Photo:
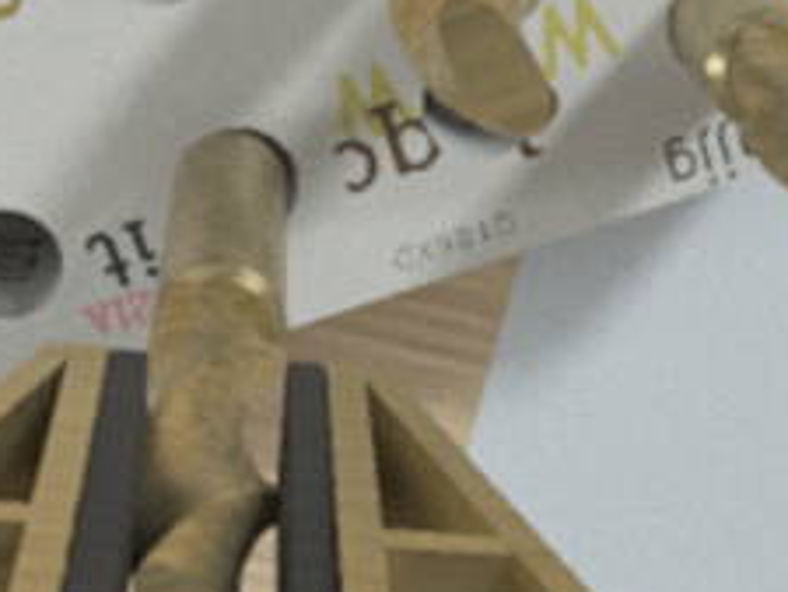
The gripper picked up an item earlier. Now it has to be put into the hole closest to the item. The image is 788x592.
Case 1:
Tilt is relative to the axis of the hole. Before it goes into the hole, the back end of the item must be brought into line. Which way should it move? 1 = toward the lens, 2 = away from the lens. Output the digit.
2
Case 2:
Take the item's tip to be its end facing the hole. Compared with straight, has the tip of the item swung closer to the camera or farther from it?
farther
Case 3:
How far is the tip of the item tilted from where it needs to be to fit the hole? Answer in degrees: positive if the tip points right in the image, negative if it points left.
+2°
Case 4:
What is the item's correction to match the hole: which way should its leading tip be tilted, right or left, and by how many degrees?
Left, 2 degrees
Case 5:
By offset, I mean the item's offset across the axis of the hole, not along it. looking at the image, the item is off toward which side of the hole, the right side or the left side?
the left side
